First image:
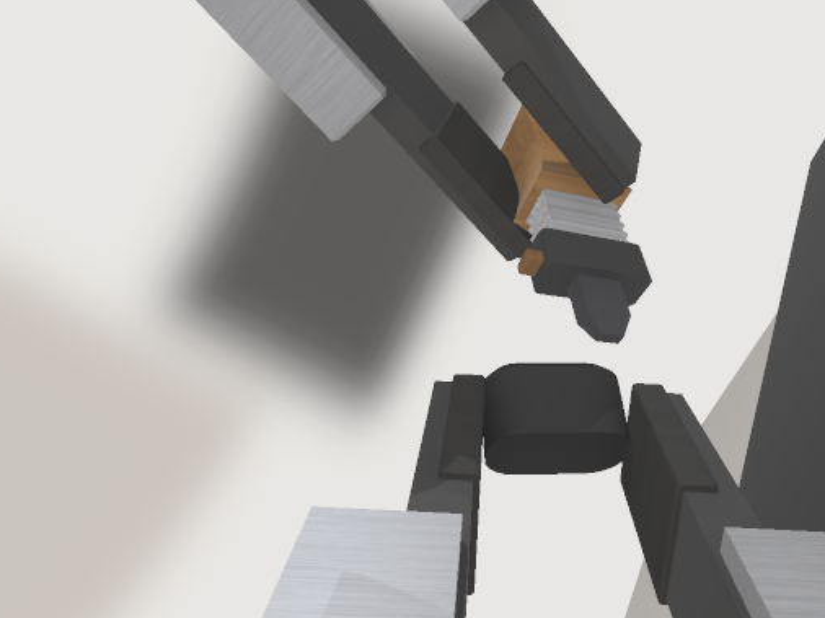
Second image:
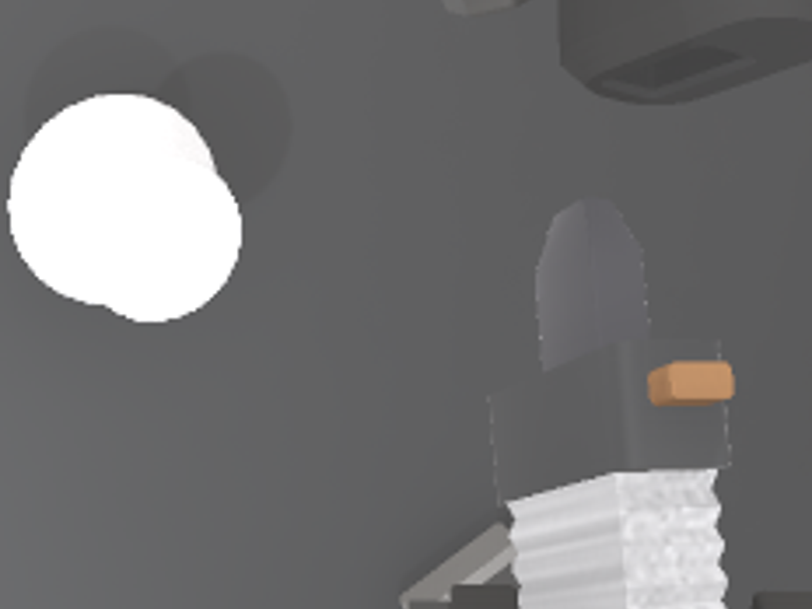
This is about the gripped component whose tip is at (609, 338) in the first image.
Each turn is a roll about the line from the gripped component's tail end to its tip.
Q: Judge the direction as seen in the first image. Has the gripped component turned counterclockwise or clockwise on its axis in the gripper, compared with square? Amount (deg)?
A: counterclockwise, 25°
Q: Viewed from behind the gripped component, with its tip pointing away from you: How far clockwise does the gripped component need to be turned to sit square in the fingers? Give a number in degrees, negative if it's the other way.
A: -25
